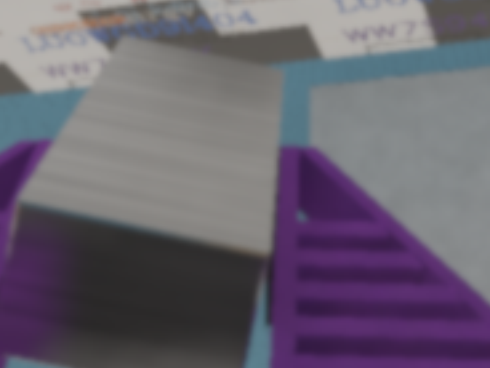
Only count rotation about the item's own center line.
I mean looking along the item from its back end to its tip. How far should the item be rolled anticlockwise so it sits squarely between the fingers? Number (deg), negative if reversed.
11
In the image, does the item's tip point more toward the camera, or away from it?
away
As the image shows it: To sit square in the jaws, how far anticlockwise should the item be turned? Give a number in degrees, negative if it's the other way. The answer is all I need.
11
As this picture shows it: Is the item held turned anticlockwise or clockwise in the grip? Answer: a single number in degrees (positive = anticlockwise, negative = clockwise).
-11
